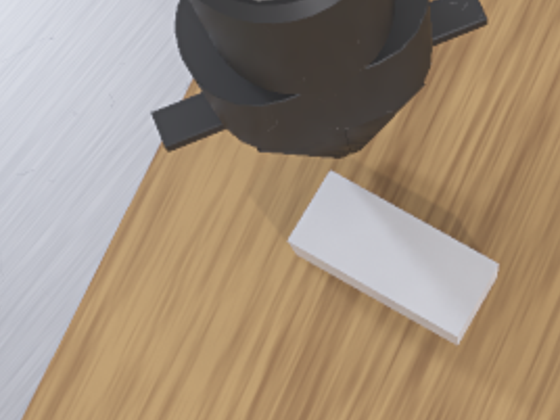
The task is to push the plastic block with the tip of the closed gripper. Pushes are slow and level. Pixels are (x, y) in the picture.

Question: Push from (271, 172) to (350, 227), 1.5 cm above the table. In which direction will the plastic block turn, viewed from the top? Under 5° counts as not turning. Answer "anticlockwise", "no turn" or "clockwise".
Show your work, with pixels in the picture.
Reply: In the picture, it goes mostly right.
The center of mass is at (394, 259).
The push's line passes through the center of mass.
Pushing right, through the center of mass, slides it with almost no turn.
Answer: no turn
